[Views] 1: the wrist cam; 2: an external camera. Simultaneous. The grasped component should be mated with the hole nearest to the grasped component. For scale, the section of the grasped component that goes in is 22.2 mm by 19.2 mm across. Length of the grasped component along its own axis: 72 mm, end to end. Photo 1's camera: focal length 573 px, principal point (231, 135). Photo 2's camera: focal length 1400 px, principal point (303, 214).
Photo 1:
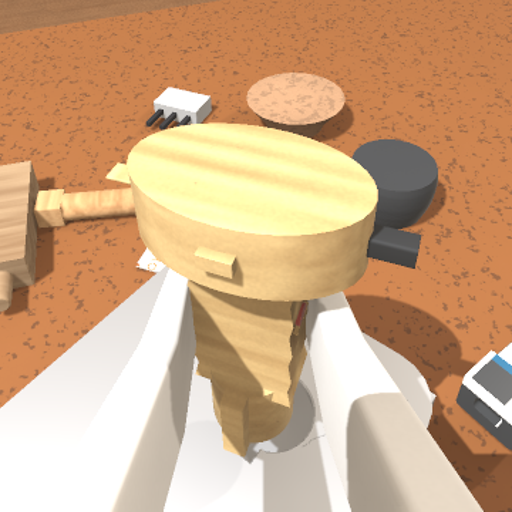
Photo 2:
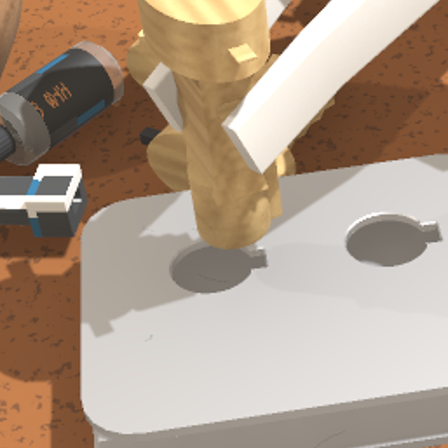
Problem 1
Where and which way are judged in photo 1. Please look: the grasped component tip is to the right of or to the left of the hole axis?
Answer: left
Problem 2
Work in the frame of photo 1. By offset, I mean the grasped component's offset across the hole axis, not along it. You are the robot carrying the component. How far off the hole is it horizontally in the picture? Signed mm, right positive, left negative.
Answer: -4.6 mm
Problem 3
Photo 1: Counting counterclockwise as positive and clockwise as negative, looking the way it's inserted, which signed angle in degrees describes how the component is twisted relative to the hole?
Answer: 18°
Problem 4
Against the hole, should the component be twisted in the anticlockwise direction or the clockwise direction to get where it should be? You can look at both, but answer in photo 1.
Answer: clockwise
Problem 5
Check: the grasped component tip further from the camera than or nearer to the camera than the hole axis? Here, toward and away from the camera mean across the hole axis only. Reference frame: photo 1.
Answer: nearer
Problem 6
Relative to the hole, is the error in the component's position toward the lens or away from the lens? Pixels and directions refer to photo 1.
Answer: Toward the lens
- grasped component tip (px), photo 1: (253, 404)
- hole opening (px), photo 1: (271, 407)
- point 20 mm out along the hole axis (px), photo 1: (271, 363)
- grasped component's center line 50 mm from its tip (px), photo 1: (249, 263)
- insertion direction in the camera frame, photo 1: [0.04, 0.81, 0.58]
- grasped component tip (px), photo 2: (234, 226)
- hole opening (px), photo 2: (212, 264)
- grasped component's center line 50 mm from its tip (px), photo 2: (209, 62)
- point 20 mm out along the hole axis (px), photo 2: (202, 204)
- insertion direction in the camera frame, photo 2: [0.09, 0.78, 0.62]
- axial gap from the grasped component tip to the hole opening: 11.7 mm
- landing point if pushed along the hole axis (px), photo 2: (239, 260)
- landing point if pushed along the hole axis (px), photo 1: (253, 429)
